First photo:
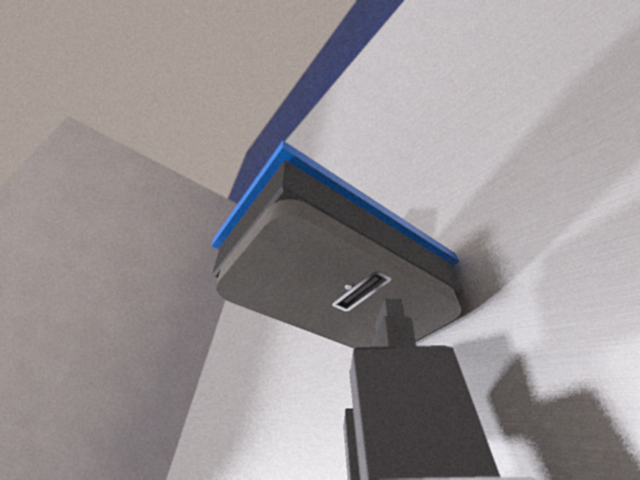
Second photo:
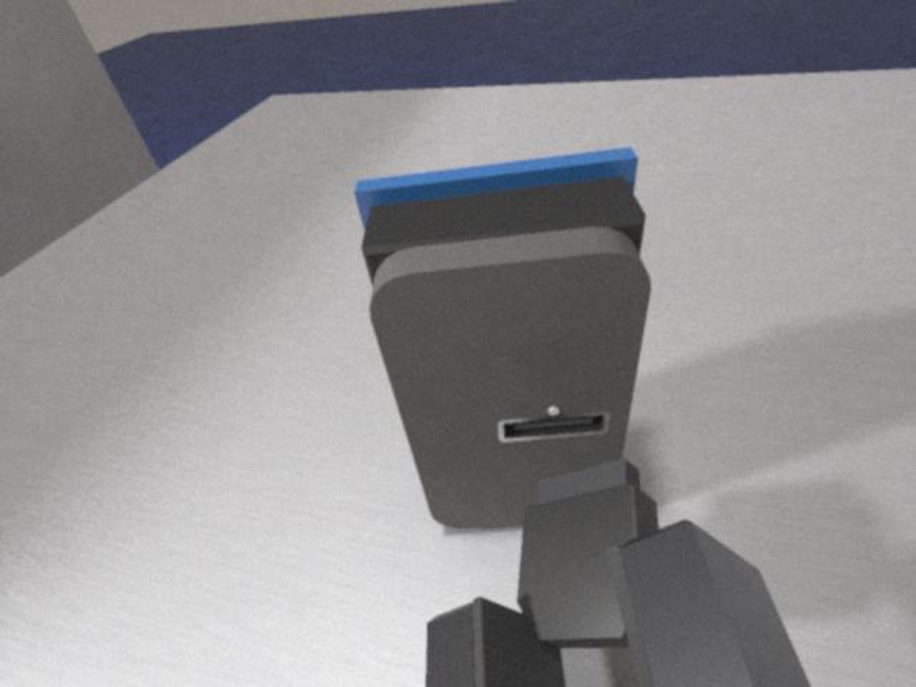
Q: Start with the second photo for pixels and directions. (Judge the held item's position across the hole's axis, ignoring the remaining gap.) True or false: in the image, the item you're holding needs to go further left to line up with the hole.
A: True
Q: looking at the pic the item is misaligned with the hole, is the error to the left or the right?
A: to the right
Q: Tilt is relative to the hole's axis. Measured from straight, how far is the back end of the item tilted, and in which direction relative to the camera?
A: 3°, away from the camera
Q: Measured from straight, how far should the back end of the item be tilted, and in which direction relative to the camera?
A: 3°, toward the camera
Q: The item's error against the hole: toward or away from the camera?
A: Away
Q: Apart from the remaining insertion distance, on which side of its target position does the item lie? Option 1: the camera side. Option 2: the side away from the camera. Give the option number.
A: 2
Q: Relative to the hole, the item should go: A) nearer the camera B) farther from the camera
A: A
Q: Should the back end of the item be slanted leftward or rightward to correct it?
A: It should be slanted rightward.
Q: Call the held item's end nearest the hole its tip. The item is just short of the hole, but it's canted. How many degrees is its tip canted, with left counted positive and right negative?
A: -11°
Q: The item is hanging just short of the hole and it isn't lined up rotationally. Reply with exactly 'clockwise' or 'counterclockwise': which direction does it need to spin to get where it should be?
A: clockwise
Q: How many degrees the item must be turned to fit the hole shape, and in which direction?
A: 38° clockwise
